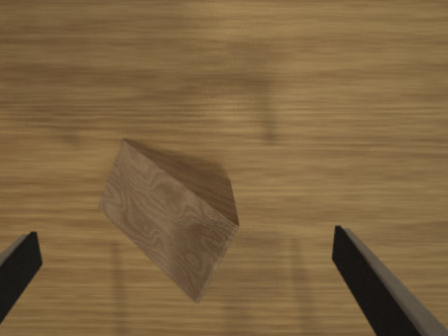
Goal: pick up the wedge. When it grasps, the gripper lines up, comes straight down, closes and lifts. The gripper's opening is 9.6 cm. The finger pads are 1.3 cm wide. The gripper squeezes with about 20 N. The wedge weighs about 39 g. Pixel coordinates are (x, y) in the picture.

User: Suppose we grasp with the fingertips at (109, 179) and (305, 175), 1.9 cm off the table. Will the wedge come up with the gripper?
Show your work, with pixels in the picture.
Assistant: Way in: clear.
The fingers overlap it by 1.7 cm from their tips.
They meet a corner or a slope.
That's too steep for friction to hold.
Answer: No.
